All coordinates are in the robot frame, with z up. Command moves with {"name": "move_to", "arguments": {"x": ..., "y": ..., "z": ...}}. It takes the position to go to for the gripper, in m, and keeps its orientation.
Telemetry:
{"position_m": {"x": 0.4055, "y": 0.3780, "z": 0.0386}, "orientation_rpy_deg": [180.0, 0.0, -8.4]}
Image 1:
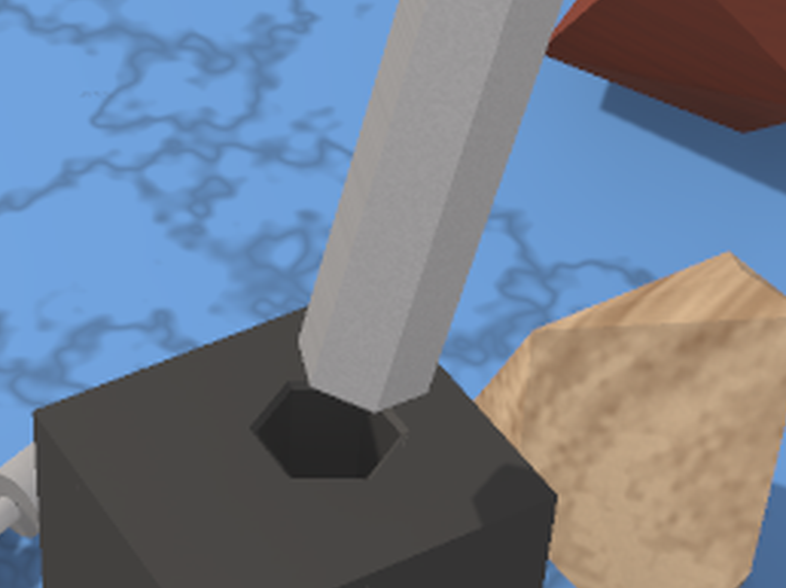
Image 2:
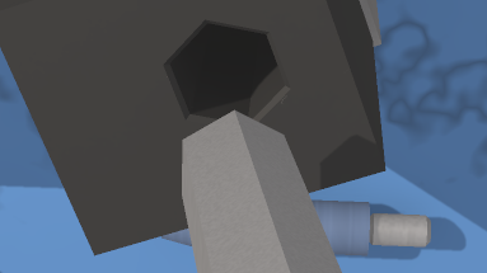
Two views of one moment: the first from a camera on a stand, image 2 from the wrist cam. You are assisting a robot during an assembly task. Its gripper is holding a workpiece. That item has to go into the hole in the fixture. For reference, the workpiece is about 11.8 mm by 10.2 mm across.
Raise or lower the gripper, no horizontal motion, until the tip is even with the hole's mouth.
{"name": "move_to", "arguments": {"x": 0.4055, "y": 0.3780, "z": 0.0278}}
